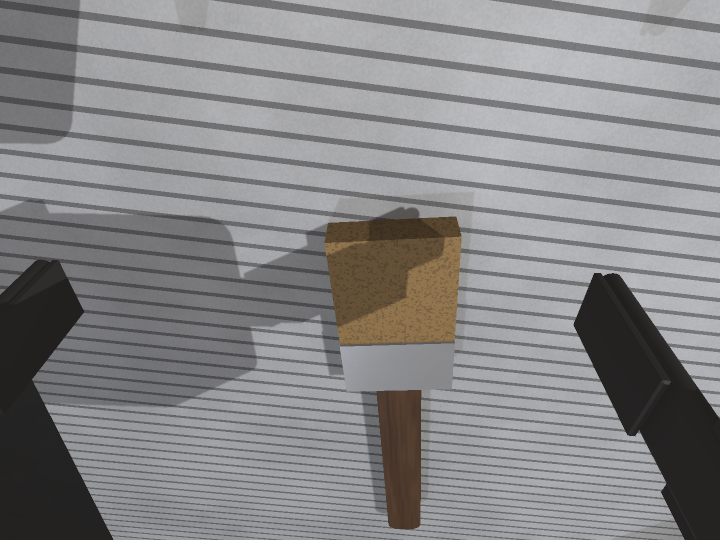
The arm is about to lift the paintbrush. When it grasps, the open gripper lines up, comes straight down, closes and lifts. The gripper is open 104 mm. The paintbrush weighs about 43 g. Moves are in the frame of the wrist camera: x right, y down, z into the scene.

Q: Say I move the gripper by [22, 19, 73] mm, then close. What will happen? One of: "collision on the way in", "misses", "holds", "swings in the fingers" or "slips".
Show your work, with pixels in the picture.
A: Open fingertips: [258, 330] and [542, 338]
Their height above the table: 9 mm
Way in: clear.
The fingers overlap it by 4 mm from their tips.
Width at the pads: 42 mm
Once gripped, the pads press on it head-on.
Weight: about 43 g
Center of mass: [398, 389], 35 mm horizontally from the middle of where it's gripped
The pads can hold that.
Answer: holds
